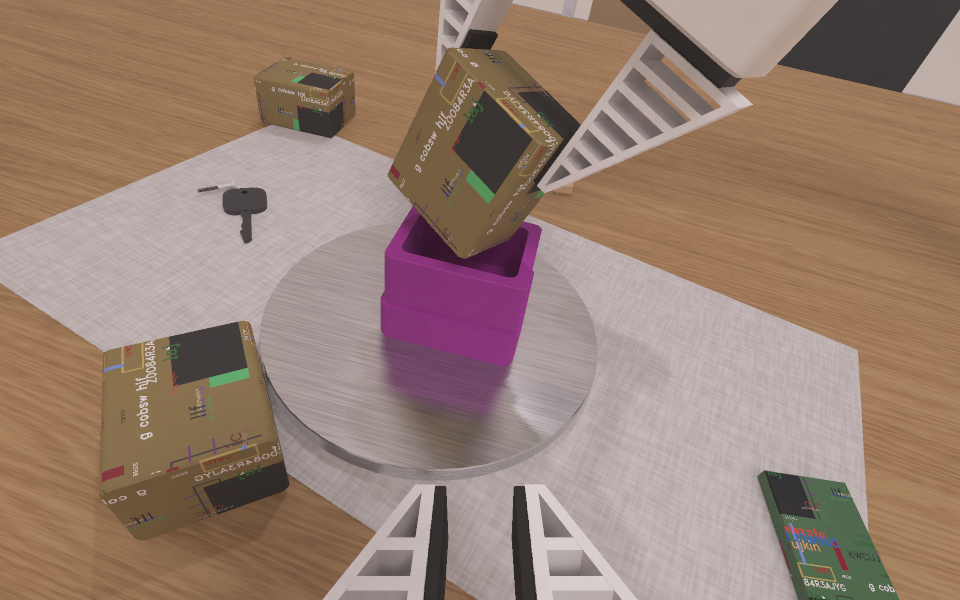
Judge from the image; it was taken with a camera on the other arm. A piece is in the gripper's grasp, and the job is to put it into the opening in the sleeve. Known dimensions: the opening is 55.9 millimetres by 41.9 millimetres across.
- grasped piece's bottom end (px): (450, 207)
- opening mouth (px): (468, 239)
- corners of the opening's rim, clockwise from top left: (426, 204), (529, 229), (516, 279), (399, 250)
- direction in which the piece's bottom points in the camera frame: [-0.48, 0.59, 0.65]
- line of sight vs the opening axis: 54°
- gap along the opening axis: 15.1 mm
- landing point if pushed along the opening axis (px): (447, 233)
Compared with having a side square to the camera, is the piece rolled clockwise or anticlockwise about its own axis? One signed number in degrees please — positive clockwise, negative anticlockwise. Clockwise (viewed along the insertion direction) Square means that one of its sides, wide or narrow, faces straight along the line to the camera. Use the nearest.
26
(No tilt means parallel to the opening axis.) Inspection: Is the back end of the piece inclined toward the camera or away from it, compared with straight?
The back end is inclined 3° toward the camera.
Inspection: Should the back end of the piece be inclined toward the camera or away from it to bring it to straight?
The back end should be inclined 3° away from the camera.
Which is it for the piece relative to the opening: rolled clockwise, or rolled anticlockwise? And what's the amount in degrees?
clockwise, 28°
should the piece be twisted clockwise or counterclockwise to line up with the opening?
counterclockwise
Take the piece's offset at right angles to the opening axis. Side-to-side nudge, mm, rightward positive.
10.2 mm
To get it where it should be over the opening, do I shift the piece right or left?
right
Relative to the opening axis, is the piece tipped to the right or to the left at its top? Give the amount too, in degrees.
right, 21°
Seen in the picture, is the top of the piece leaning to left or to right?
right
